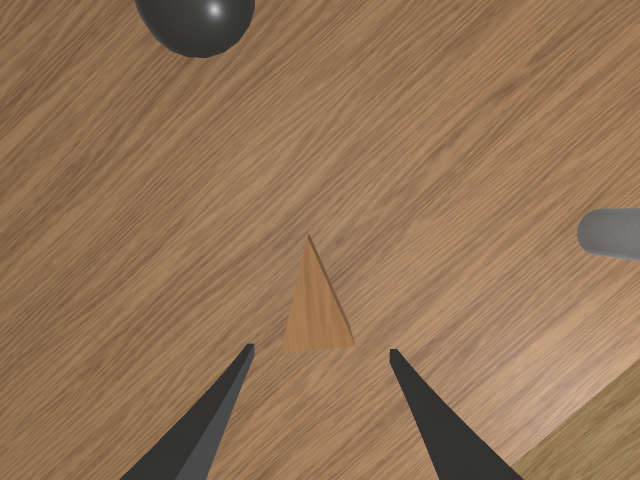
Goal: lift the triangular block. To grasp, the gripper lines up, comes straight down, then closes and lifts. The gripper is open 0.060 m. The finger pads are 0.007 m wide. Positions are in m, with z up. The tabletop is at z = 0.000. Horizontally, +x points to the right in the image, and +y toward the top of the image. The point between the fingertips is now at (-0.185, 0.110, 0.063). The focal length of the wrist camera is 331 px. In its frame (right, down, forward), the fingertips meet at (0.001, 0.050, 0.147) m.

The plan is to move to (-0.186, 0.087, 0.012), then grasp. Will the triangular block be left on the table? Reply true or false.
true

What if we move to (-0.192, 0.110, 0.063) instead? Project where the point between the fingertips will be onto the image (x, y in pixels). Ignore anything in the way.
(305, 352)

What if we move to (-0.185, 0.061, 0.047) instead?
(321, 431)

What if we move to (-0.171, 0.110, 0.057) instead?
(351, 345)

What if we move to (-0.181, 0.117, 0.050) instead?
(329, 325)

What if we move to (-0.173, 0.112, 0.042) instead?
(343, 330)

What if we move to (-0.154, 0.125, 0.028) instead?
(378, 297)

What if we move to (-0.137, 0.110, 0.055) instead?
(424, 344)

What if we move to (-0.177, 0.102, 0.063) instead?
(339, 369)
